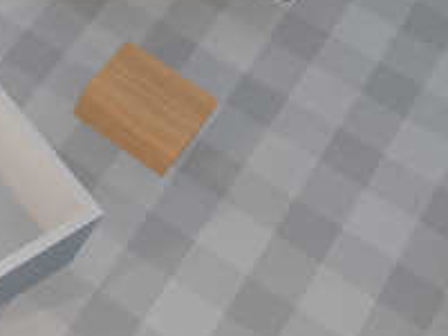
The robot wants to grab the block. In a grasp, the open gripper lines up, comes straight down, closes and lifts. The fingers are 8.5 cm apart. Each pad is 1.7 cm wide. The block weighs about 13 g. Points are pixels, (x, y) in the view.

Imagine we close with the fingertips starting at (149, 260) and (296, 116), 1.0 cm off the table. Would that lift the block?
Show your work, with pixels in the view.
Way in: clear.
Between the pads: nothing. They close 0.9 cm to the side of it.
Answer: No.
